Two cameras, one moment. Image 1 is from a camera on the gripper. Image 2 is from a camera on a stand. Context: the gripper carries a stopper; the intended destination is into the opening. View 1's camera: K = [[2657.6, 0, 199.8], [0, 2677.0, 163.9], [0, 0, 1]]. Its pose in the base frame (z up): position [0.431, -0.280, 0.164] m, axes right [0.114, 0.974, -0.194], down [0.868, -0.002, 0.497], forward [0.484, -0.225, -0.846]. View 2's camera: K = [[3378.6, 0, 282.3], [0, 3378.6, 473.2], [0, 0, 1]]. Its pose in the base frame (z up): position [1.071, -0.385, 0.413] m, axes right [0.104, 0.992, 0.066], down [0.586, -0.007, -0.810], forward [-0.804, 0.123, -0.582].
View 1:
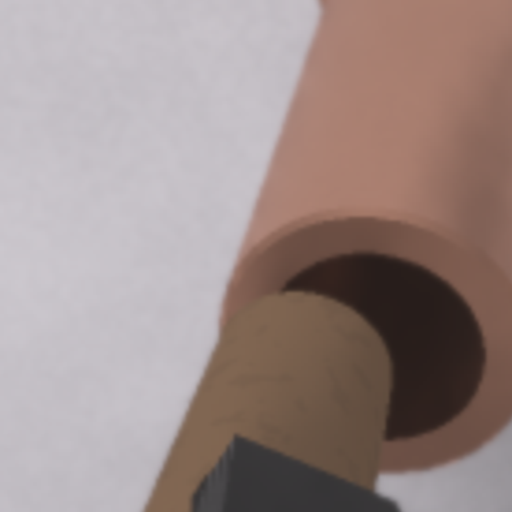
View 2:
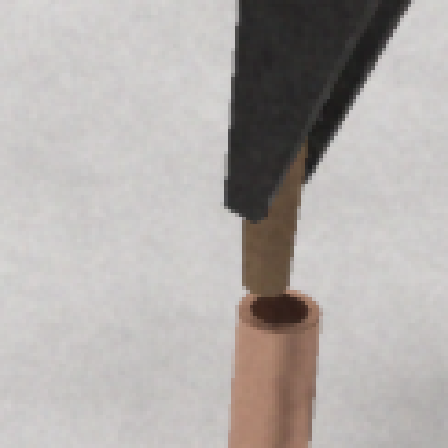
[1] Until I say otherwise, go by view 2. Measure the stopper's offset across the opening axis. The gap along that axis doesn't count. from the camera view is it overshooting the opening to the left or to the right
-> to the left
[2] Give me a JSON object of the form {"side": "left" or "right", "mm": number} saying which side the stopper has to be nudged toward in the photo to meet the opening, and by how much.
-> {"side": "right", "mm": 3}
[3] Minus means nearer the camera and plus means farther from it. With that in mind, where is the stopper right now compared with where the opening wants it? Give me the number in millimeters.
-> +1 mm
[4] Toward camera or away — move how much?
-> 1 mm toward the camera.
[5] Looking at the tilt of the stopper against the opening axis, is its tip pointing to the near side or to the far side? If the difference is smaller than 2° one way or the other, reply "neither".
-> neither
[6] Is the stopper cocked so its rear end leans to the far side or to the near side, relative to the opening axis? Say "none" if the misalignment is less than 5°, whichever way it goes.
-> none
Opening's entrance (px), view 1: (374, 348)
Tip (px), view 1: (303, 368)
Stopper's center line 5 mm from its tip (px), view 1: (287, 424)
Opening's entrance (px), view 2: (279, 309)
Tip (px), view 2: (265, 284)
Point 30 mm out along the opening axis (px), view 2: (289, 180)
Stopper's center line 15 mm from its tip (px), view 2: (270, 220)
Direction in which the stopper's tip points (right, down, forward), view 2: [-0.07, 0.81, 0.58]
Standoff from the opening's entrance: 5 mm
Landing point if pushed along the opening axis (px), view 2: (264, 304)
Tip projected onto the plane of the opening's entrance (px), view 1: (317, 319)
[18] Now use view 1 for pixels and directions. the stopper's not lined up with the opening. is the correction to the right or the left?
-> to the right
